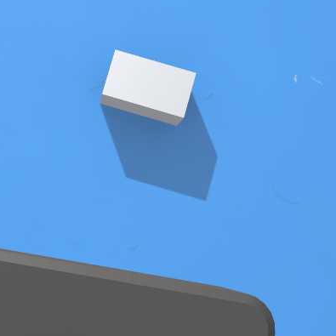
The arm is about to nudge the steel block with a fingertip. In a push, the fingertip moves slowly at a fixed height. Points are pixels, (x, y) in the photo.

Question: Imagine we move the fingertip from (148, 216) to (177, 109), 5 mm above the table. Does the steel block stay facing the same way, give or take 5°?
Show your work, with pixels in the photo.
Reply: In the photo, it goes mostly up.
The center of mass is at (146, 88).
The push's line passes right of the center of mass.
Pushing up, right of the center of mass, turns it counterclockwise.
Answer: No.
